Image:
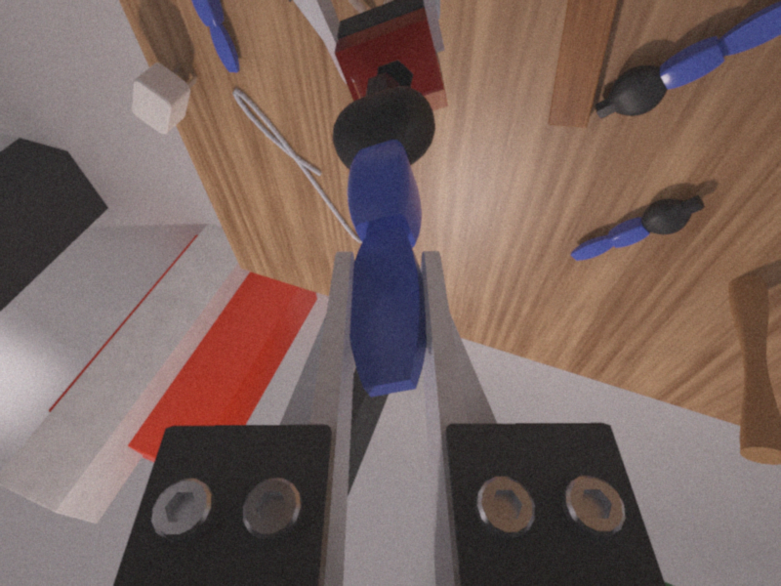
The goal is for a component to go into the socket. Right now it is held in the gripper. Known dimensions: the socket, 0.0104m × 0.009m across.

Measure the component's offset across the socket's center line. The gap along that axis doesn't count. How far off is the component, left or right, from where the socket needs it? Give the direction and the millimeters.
3 mm left
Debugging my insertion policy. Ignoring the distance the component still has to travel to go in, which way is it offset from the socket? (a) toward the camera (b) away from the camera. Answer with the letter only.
a
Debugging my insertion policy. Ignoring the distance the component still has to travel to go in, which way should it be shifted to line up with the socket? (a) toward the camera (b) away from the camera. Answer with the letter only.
b
